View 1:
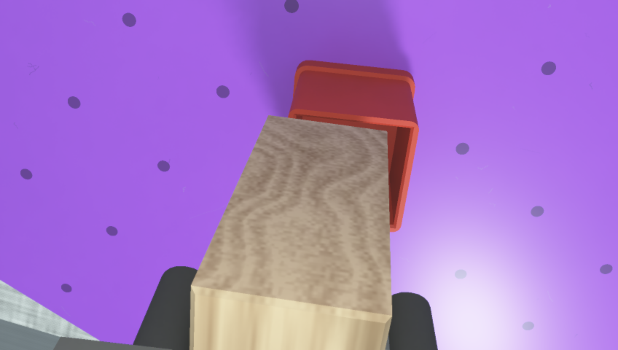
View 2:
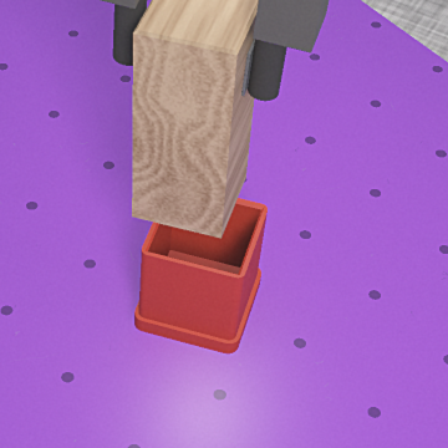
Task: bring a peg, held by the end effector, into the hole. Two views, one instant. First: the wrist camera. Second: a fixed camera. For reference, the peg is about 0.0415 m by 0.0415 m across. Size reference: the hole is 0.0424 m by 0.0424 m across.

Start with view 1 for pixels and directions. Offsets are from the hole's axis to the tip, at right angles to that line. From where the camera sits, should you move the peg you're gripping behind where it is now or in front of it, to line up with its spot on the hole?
Behind
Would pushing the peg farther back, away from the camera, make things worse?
No
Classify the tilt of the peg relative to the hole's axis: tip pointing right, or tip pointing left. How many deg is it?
2° right
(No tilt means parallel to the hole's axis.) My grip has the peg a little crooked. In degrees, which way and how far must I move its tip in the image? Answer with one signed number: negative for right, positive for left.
2°
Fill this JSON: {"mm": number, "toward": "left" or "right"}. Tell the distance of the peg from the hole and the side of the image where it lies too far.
{"mm": 10, "toward": "left"}
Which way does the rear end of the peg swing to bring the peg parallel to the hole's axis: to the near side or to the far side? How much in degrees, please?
1° to the far side
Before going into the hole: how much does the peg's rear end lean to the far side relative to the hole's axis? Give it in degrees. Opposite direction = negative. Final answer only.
-1
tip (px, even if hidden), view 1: (321, 174)
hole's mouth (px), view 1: (346, 173)
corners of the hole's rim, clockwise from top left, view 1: (296, 116), (411, 129), (393, 226), (288, 214)
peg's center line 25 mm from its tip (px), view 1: (314, 208)
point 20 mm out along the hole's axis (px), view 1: (345, 199)
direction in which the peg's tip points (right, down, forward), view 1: [0.10, -0.44, 0.89]
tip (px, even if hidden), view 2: (189, 198)
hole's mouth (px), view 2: (205, 228)
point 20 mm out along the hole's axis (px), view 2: (208, 197)
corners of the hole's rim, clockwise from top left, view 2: (174, 186), (261, 208), (238, 273), (147, 250)
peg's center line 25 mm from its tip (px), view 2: (192, 157)
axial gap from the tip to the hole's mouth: 12 mm
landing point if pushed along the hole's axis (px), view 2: (188, 216)
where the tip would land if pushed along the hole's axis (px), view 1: (322, 160)
